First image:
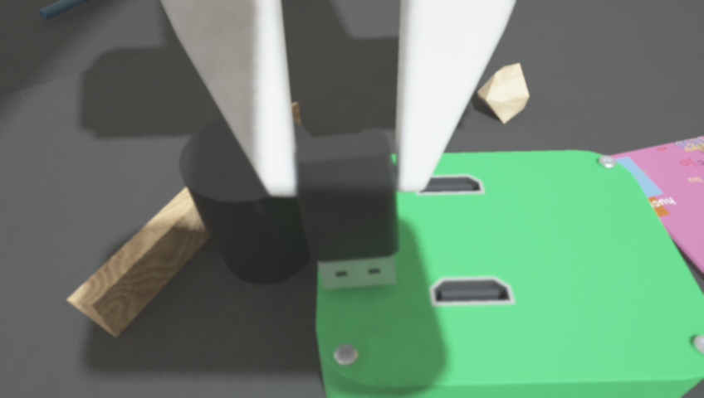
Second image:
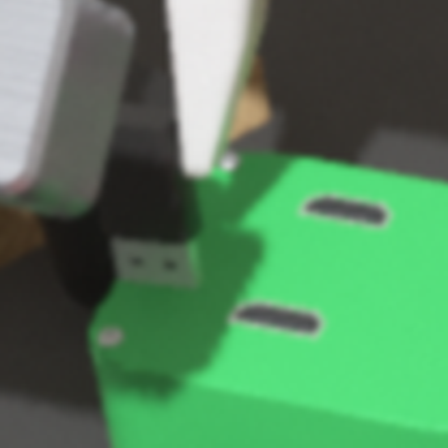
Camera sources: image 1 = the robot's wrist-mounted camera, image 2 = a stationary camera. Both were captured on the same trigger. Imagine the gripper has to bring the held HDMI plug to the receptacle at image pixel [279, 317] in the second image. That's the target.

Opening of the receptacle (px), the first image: [470, 290]
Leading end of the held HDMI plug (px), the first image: [359, 278]
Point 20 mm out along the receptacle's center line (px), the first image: [489, 225]
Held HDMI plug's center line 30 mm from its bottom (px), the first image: [342, 153]
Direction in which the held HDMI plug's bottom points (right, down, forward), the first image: [0.10, 0.76, 0.65]
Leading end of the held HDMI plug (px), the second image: [163, 277]
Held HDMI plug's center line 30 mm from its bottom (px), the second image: [133, 122]
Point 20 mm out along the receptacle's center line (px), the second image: [264, 224]
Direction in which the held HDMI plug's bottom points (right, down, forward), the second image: [0.08, 0.82, 0.56]
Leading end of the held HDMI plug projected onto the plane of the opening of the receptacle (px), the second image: [165, 286]
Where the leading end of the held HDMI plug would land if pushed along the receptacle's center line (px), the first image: [359, 283]
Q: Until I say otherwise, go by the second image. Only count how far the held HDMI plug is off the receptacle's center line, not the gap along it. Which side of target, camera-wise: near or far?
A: Far.
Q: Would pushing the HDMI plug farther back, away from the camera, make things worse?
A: Yes
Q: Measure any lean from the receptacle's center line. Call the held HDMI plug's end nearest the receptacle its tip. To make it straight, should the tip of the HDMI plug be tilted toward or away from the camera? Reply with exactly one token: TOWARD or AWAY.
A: AWAY
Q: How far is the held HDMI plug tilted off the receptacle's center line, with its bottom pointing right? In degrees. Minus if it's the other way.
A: +1
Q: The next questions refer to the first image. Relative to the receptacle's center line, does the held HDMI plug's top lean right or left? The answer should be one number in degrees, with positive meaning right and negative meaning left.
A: -6
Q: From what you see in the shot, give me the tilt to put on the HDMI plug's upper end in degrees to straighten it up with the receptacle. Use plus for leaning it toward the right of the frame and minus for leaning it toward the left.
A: 6°
